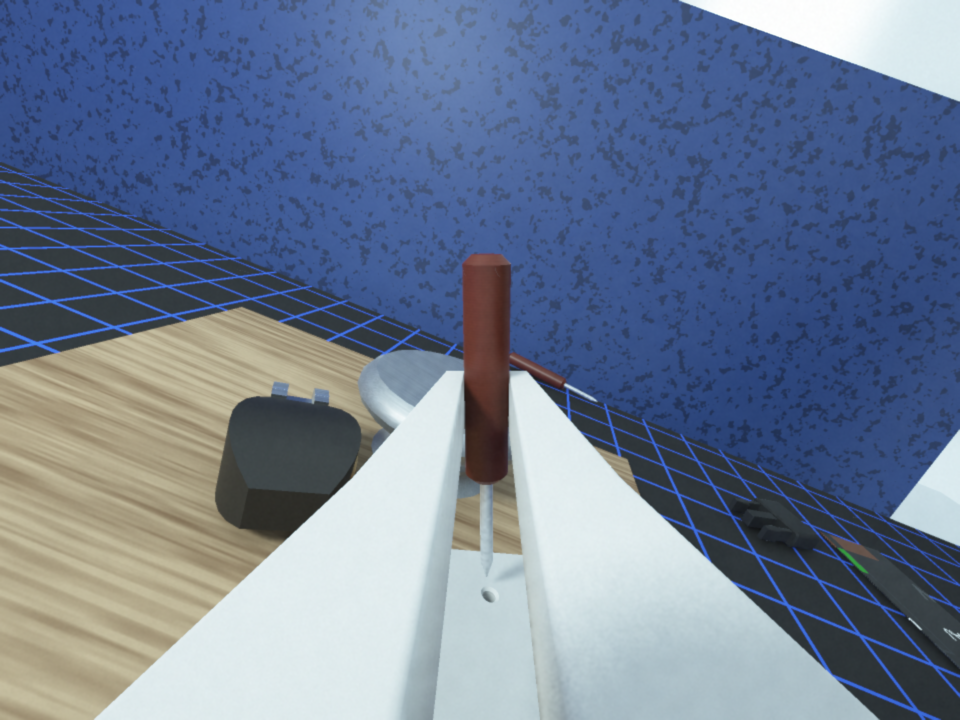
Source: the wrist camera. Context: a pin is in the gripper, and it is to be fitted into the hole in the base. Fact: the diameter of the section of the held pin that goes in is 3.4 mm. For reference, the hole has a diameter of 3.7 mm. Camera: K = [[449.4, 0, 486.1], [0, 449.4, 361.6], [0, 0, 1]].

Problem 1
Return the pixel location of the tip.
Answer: [486, 576]

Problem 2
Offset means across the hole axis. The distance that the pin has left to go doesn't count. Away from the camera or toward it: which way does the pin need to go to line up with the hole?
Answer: toward

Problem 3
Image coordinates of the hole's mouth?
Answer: [490, 594]

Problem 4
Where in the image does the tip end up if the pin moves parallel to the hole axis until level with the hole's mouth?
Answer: [483, 583]

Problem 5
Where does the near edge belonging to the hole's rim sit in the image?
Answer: [487, 599]

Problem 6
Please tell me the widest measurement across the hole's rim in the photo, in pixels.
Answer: 14 px

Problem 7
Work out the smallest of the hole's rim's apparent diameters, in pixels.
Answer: 10 px

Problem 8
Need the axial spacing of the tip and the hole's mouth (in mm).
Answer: 2.8 mm

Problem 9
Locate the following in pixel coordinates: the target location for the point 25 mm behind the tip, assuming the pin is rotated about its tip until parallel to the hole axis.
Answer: [520, 503]

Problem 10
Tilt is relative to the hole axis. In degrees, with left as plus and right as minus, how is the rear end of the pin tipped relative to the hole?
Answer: +20°

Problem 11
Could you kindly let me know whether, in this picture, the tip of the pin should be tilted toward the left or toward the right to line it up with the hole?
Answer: The tip should be tilted toward the left.

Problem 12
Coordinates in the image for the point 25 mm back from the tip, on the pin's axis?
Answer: [486, 496]
